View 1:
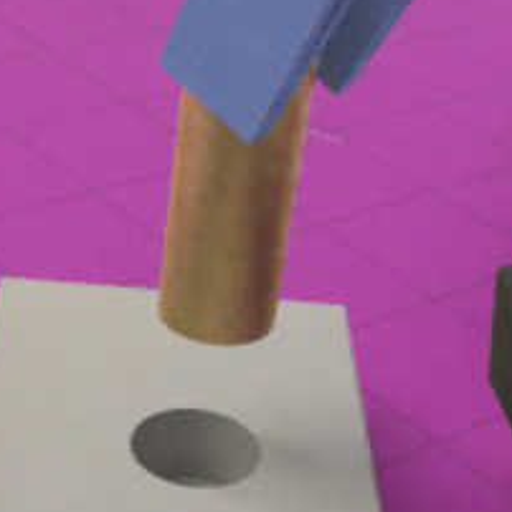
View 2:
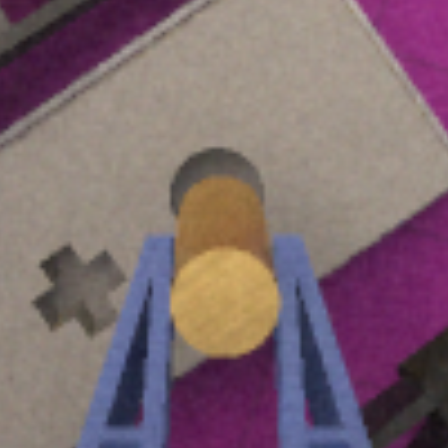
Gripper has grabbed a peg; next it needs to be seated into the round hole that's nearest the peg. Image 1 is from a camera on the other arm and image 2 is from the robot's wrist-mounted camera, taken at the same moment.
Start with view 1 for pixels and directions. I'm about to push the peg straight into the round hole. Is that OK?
Yes. It's lined up and straight, so guide it straight in.
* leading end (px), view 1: (216, 314)
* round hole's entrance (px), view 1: (195, 446)
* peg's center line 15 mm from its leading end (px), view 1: (237, 160)
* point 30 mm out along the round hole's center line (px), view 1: (233, 155)
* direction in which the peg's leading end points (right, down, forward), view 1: [-0.11, 0.84, 0.53]
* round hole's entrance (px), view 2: (217, 195)
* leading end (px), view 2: (221, 219)
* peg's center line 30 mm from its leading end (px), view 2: (224, 284)
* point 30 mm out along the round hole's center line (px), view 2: (215, 250)
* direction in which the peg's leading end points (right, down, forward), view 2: [-0.01, -0.01, 1.00]
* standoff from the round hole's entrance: 14 mm
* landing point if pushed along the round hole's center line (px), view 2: (221, 195)
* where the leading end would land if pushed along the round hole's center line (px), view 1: (198, 444)
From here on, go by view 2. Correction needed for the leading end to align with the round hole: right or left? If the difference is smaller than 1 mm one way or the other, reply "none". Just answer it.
none
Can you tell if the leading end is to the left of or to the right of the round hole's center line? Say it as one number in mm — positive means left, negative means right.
-1
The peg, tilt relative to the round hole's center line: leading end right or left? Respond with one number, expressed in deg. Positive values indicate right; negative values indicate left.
-1
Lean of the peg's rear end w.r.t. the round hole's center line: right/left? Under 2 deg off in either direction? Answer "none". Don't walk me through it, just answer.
none
